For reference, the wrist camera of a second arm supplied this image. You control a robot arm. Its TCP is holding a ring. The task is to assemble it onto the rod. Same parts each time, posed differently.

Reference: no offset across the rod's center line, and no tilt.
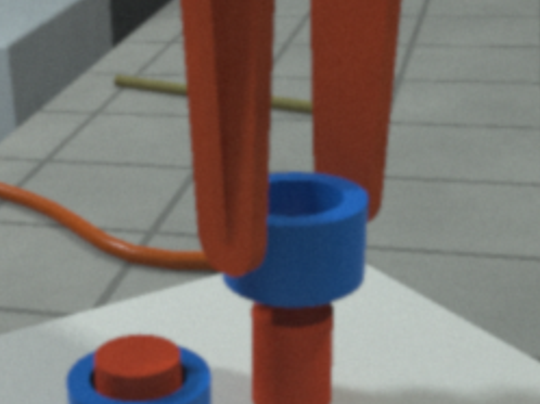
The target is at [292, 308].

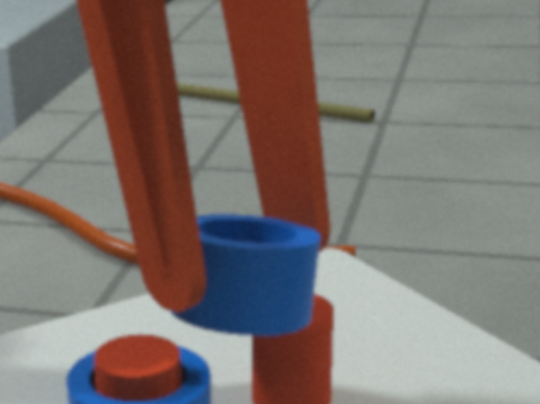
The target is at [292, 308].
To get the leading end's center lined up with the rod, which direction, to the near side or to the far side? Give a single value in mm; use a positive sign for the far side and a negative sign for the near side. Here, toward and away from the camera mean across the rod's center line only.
7.9

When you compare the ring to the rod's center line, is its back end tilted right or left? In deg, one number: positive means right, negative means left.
5

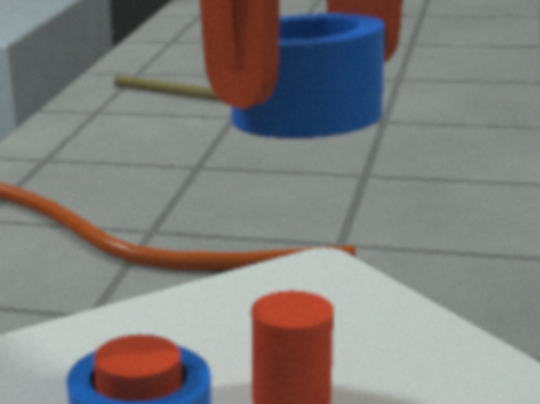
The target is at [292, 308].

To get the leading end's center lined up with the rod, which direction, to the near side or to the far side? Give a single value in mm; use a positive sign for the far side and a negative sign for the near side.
-2.5

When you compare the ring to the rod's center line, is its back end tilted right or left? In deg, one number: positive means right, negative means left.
-2

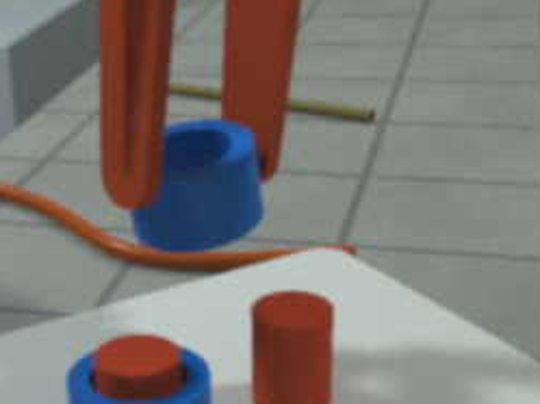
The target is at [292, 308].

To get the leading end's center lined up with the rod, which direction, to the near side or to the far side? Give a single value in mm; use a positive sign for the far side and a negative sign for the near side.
-19.4

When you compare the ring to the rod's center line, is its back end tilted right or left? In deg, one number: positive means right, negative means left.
-7

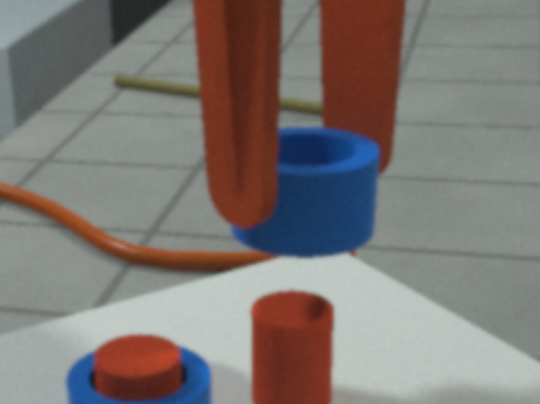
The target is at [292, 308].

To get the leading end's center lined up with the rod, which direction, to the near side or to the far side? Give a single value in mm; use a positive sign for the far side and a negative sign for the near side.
-3.8

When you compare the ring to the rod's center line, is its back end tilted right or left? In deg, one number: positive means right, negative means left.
1

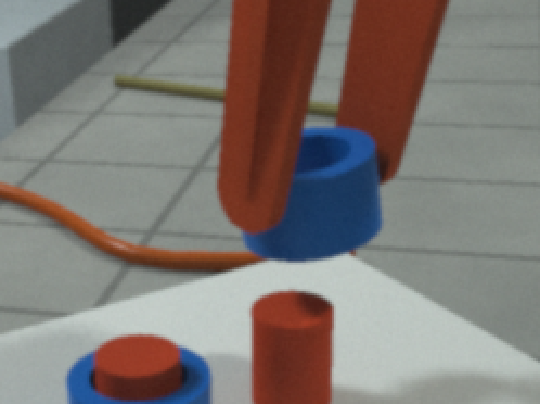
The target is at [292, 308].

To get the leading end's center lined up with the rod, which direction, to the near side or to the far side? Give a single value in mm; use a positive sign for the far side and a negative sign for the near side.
-9.1

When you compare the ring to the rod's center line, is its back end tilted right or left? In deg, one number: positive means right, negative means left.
-8
